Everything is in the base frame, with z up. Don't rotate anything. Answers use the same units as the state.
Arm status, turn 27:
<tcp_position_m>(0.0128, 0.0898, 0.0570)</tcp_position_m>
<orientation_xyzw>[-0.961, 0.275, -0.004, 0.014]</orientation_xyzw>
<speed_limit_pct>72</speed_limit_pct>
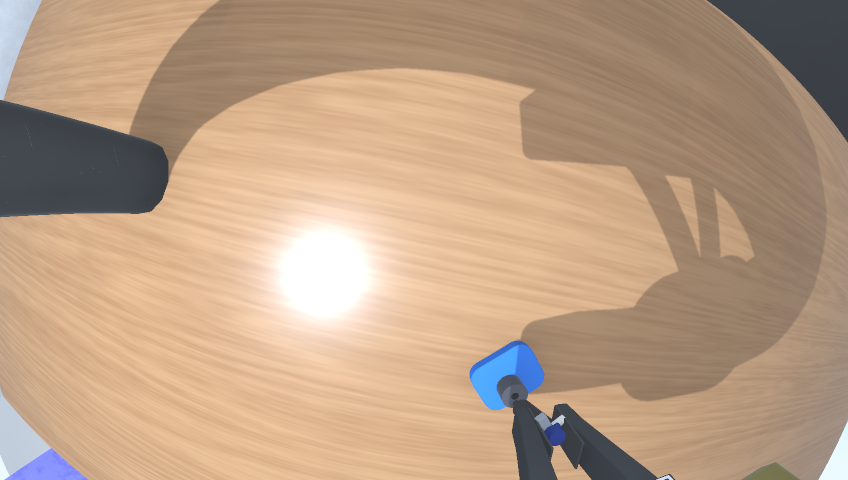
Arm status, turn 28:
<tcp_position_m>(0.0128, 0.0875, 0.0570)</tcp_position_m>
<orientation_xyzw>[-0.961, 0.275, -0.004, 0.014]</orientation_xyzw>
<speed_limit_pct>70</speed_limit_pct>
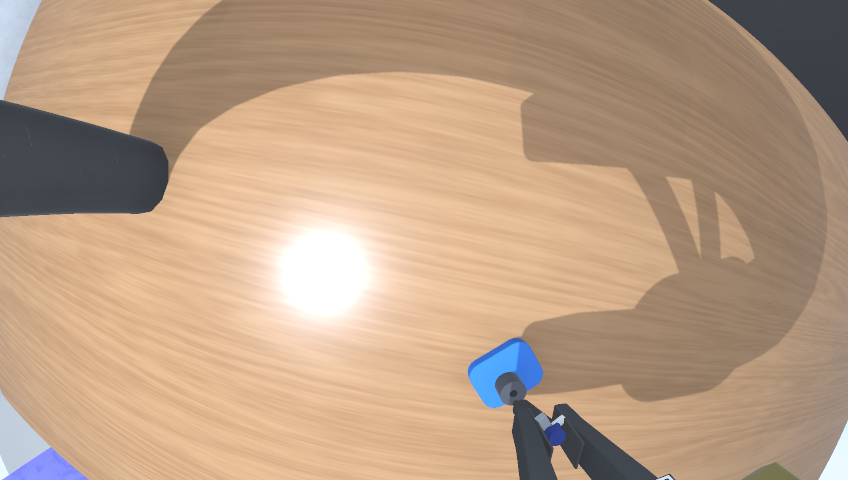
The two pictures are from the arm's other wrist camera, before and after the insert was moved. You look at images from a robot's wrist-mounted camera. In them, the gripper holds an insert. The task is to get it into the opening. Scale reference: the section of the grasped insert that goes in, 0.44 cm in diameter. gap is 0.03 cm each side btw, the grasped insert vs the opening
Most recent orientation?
[-0.961, 0.275, -0.004, 0.014]

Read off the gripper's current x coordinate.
0.0128
